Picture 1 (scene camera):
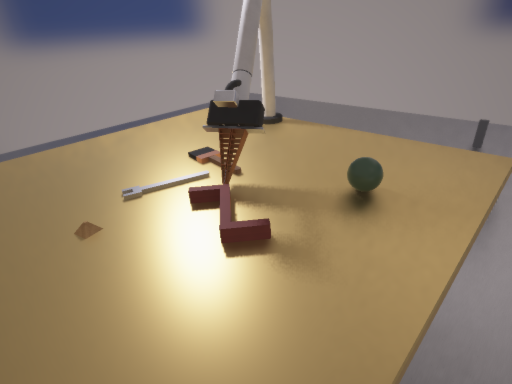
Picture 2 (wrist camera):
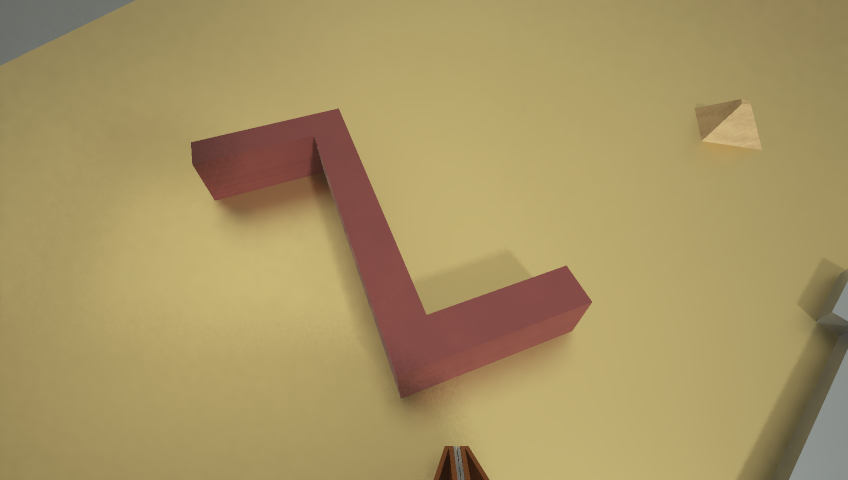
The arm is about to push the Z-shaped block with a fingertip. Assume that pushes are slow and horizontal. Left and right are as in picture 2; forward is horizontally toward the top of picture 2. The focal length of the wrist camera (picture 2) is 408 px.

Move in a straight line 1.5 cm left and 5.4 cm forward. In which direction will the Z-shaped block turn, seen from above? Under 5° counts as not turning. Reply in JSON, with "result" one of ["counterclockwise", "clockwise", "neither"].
{"result": "neither"}

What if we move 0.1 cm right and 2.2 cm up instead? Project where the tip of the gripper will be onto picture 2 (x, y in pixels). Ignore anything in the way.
(464, 455)

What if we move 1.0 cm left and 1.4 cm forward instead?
(426, 421)

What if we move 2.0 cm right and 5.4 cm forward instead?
(498, 317)
